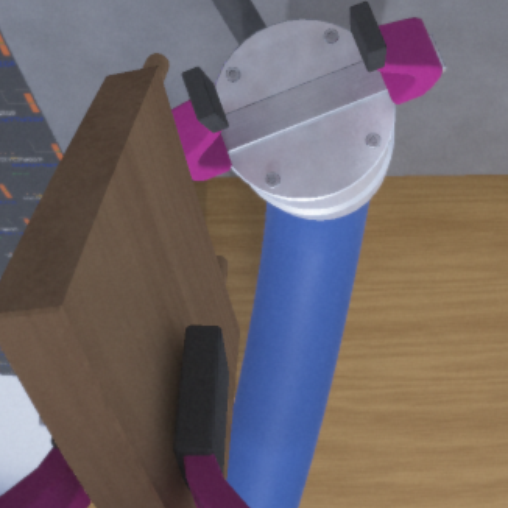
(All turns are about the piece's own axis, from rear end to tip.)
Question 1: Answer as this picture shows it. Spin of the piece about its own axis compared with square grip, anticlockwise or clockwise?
anticlockwise
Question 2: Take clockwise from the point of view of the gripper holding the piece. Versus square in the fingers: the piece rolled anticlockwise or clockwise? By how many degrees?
10 degrees anticlockwise
